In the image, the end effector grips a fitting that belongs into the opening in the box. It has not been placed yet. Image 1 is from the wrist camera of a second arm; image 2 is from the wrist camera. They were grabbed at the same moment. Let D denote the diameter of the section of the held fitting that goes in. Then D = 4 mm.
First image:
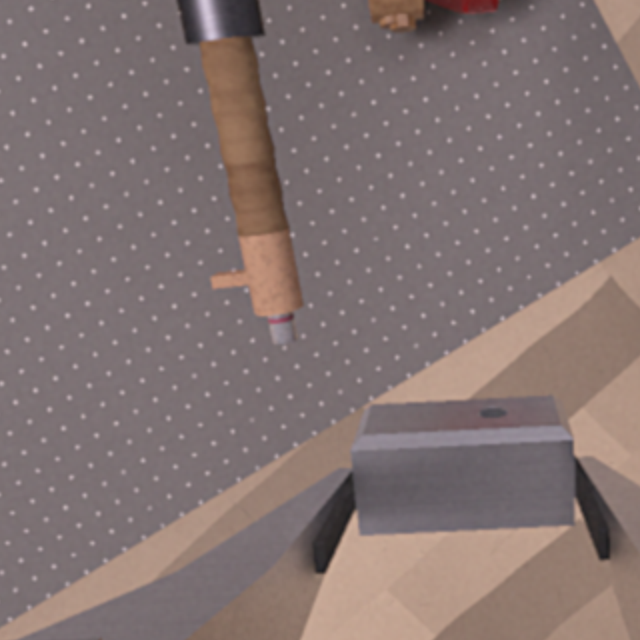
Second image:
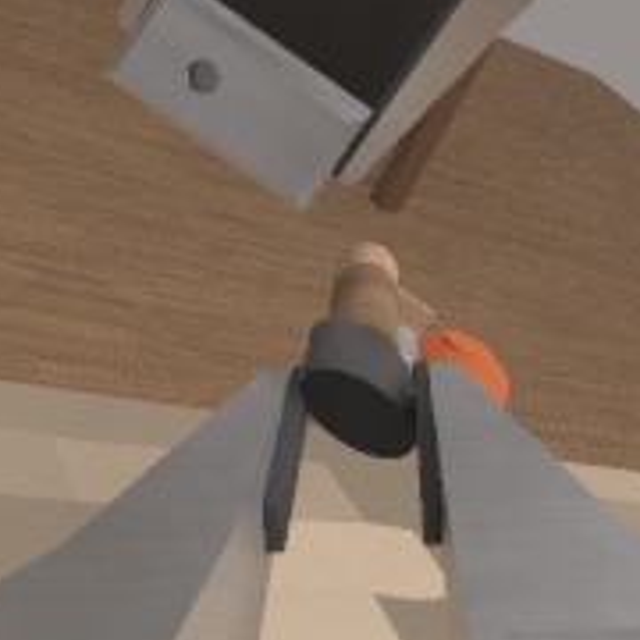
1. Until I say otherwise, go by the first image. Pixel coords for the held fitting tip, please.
(285, 340)
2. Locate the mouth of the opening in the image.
(493, 412)
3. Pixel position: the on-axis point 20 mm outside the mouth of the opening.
(487, 288)
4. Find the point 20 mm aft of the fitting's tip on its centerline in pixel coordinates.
(260, 216)
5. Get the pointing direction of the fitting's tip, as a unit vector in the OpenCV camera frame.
[0.11, 0.95, 0.31]
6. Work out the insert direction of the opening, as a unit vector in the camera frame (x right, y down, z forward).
[0.05, 0.96, 0.29]
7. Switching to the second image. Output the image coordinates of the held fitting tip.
(367, 264)
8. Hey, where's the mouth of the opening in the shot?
(202, 77)
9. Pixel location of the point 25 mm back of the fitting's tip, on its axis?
(364, 310)
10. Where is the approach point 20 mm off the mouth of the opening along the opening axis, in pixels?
(170, 84)
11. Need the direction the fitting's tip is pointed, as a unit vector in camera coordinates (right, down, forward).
[-0.03, -0.17, 0.99]
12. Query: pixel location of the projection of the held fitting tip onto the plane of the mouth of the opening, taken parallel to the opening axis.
(373, 248)
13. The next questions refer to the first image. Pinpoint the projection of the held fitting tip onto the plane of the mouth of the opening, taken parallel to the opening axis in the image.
(294, 408)
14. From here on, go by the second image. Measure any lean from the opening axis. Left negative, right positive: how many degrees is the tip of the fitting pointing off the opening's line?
-4°
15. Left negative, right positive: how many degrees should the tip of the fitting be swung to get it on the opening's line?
4°
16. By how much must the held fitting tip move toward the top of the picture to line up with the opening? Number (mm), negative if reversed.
+24
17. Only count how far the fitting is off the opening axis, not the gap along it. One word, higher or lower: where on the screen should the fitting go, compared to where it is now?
higher
